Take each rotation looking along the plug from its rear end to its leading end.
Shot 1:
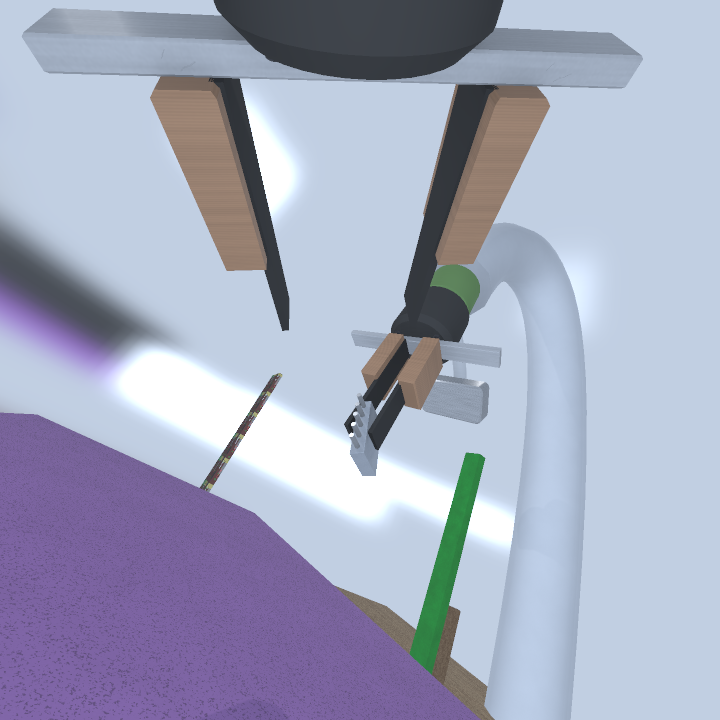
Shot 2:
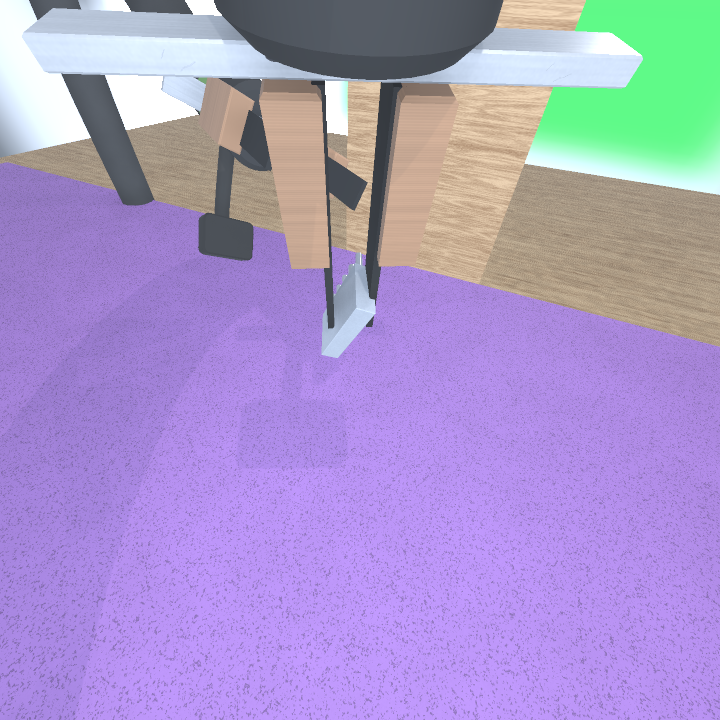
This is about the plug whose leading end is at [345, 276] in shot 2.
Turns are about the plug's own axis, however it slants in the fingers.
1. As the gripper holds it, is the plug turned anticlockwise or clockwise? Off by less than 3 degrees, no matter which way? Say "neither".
clockwise
